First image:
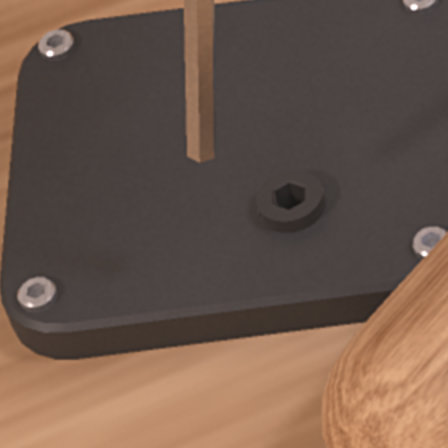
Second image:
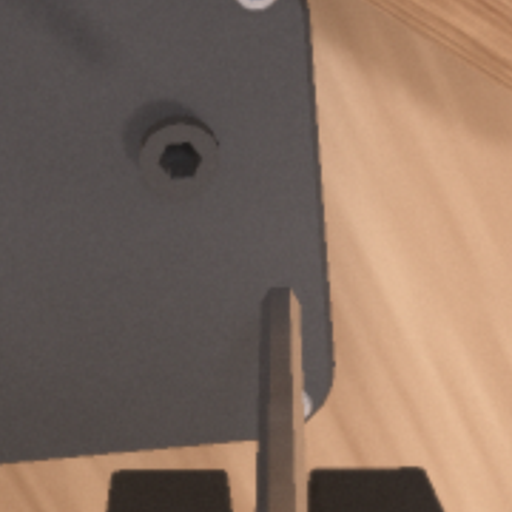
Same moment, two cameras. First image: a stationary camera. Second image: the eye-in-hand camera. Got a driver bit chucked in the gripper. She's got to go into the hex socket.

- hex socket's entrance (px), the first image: [289, 195]
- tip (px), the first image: [201, 153]
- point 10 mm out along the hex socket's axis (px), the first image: [274, 145]
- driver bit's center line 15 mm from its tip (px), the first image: [200, 62]
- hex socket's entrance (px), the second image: [180, 161]
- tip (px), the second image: [279, 302]
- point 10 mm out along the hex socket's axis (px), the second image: [184, 202]
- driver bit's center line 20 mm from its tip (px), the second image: [280, 378]
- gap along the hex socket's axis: 19.4 mm
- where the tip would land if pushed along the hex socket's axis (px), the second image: [261, 213]
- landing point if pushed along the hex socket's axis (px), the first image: [232, 251]
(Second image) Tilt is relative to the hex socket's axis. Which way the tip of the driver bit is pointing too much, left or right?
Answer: It points too much to the right.
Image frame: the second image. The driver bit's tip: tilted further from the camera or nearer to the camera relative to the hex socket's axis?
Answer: further
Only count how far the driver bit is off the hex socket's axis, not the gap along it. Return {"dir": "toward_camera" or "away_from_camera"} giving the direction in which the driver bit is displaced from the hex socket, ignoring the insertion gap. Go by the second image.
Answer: {"dir": "away_from_camera"}
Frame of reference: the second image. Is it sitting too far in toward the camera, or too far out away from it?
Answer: Too far out away from it
